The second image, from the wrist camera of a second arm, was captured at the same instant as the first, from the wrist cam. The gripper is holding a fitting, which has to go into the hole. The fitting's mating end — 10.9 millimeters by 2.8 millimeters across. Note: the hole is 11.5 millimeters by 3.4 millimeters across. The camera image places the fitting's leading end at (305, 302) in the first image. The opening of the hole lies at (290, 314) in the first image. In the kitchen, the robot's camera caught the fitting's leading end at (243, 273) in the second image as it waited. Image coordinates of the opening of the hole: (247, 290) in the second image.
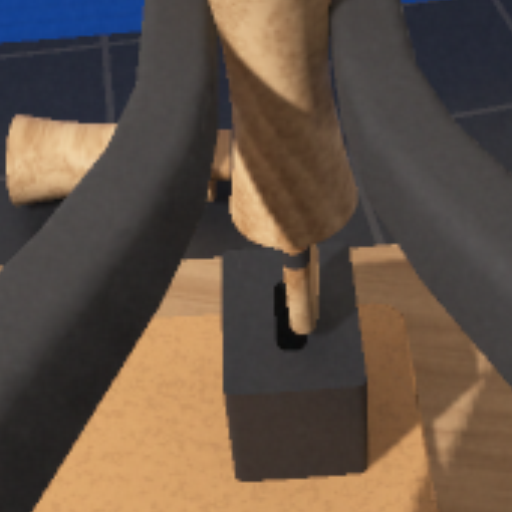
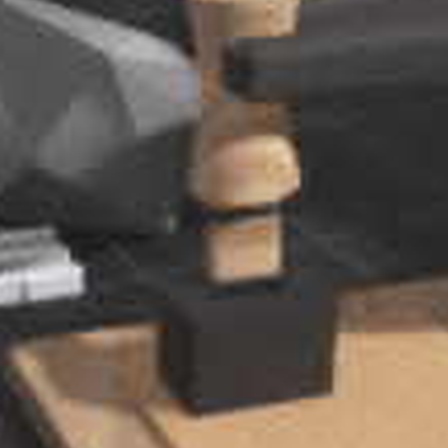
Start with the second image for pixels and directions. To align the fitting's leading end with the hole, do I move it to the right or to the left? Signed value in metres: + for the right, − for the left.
0.001

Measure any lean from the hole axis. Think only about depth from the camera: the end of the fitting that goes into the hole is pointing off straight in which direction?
Away from the camera

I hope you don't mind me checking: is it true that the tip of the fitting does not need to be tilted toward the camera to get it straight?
No

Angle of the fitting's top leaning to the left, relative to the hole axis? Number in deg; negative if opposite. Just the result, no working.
2

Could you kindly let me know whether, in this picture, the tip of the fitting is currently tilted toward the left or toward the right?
The tip is tilted toward the right.

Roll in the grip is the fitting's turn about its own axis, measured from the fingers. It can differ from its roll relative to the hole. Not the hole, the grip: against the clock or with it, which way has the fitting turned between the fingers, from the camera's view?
with

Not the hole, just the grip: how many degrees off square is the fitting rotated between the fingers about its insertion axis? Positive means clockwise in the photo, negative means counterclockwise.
6°

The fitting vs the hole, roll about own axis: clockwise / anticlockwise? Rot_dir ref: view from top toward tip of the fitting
Clockwise

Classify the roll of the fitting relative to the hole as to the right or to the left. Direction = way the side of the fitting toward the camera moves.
Left

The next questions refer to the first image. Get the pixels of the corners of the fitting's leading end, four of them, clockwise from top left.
(296, 273), (319, 272), (316, 333), (291, 334)

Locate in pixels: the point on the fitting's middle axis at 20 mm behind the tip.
(289, 158)

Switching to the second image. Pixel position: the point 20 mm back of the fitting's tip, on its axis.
(243, 150)

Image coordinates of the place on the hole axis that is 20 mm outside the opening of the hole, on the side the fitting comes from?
(252, 164)

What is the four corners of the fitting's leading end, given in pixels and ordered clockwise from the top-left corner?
(207, 274), (274, 264), (279, 272), (212, 282)

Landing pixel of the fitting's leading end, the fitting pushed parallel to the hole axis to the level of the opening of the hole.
(243, 285)

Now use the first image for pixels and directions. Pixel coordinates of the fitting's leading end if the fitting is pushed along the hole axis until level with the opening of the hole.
(306, 314)

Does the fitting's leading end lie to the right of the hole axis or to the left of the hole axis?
Right

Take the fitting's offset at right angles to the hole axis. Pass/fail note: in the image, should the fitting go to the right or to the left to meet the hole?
To the left
